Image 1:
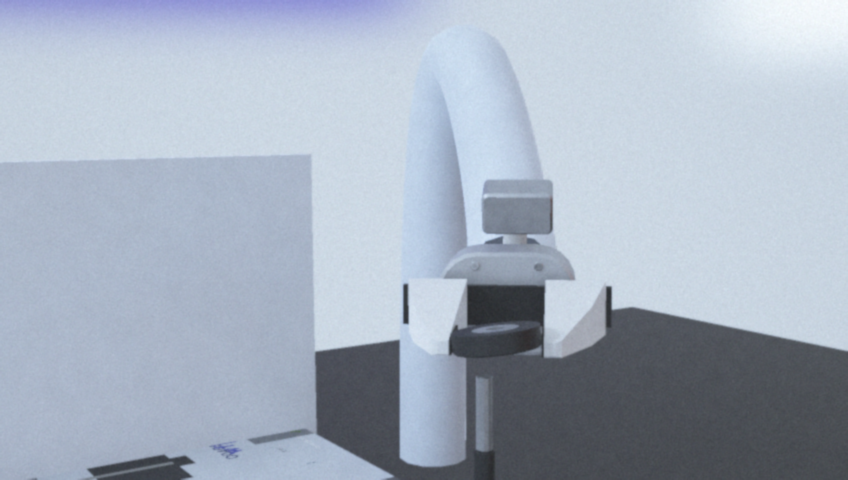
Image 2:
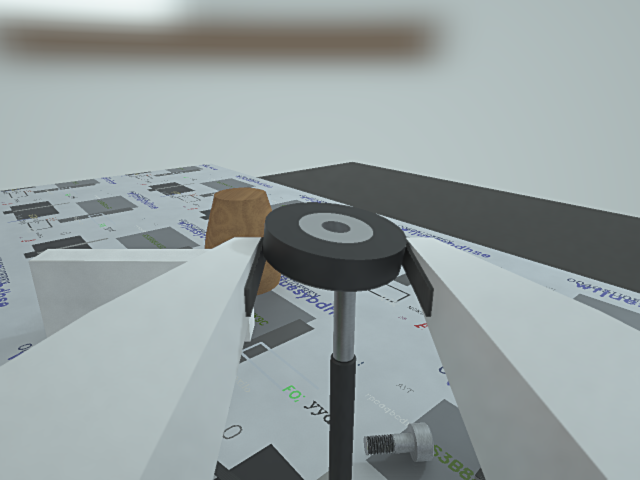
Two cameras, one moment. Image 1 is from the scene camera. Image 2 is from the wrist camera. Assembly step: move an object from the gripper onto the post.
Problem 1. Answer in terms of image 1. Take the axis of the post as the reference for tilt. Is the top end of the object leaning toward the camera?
No
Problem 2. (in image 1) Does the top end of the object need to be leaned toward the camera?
Yes
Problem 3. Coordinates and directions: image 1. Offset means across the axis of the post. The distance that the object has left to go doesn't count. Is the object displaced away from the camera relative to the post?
Yes
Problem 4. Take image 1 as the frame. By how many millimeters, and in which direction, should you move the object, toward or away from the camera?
10.9 mm toward the camera
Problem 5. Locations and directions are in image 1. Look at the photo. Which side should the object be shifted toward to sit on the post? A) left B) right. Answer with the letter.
A
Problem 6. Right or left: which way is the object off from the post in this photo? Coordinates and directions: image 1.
It's off to the right.
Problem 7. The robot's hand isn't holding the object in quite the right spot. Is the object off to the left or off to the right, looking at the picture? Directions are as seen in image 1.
It's off to the right.
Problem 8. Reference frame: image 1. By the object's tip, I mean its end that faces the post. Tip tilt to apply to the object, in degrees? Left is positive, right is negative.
+7°
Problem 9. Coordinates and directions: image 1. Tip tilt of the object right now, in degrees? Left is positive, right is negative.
-7°
